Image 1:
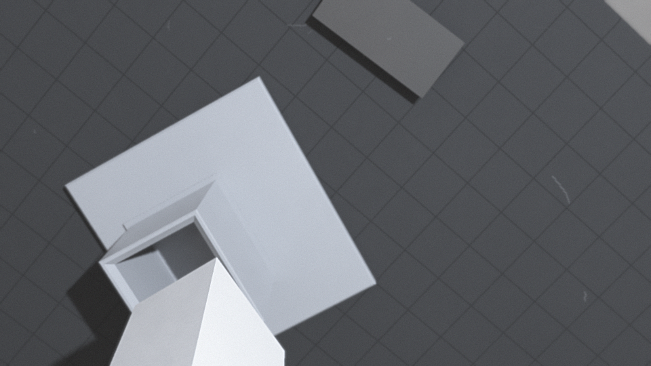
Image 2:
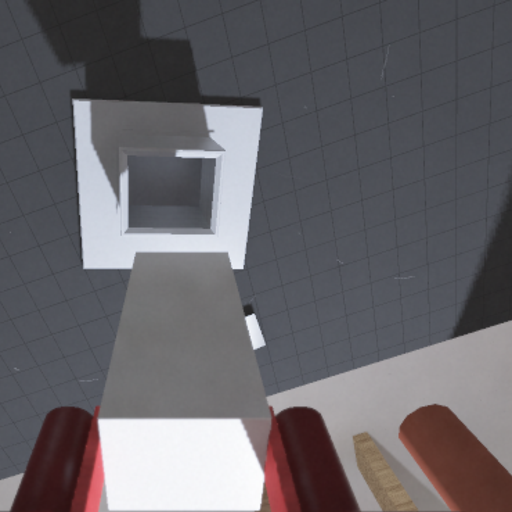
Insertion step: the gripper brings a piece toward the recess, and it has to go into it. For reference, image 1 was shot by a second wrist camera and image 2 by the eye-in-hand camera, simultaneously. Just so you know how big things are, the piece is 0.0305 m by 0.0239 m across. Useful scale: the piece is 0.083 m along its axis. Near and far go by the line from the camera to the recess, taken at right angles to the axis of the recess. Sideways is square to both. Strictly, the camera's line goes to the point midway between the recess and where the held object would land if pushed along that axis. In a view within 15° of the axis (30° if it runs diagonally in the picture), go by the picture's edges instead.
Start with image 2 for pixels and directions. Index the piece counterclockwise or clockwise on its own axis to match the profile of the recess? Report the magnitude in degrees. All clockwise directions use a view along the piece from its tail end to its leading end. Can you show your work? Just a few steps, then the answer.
Across its leading end, its midline runs from (137, 285) to (226, 285)
Matched to the recess, that would run from (137, 283) to (225, 286)
So it's rolled about 3° counterclockwise
=> 3° clockwise

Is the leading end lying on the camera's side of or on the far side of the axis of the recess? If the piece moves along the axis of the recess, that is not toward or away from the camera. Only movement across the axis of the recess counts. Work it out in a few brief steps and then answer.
Image 2: leading end at (181, 285), recess at (171, 195)
Image 1: leading end at (211, 328), recess at (182, 292)
Let g be the gap along the axis, d the offset away from image 2's camera, and s the offset to the right in image 2
s ≈ -5.7 mm
In image 2 it looks 29.0 mm out along the axis: 0.25 g + 0.97 d + 0.06 s = 29.0
In image 1 it looks 4.7 mm out along the axis: 0.41 g - 0.88 d - 0.24 s = 4.7
Solving: g = 47.0 mm, d = 18.1 mm
=> far side

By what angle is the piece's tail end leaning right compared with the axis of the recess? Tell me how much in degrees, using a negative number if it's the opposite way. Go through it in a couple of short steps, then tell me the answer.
Leading end at (181, 285)
50 mm back along its center line: (182, 368)
If it were straight, that would be at (202, 367)
The difference has a component of 18.8 px left
At about 4.0 px/mm, that's 18.8 / 4.0 = 4.7 mm
Its tail end leans asin(4.7 / 50) = 5° that way, so its leading end points right
=> -5

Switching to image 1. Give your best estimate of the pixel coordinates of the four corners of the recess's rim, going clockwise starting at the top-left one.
(112, 266), (192, 223), (250, 318), (172, 358)

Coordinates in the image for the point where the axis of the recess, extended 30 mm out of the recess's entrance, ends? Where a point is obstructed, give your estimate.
(161, 333)

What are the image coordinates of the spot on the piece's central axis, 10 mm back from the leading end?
(206, 348)

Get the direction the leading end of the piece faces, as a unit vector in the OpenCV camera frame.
[-0.05, -0.31, 0.95]

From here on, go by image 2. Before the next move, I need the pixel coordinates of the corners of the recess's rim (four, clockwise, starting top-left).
(127, 156), (217, 159), (211, 230), (128, 229)

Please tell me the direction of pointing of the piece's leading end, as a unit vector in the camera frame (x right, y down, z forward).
[0.00, -0.50, 0.86]

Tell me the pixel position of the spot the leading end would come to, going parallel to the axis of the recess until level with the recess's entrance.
(170, 240)

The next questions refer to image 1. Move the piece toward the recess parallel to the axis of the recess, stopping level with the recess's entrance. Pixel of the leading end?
(234, 264)

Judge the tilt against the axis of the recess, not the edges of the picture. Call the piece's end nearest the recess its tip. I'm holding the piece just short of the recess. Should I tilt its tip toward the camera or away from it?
Away from the camera.

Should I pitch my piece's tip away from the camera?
Yes.
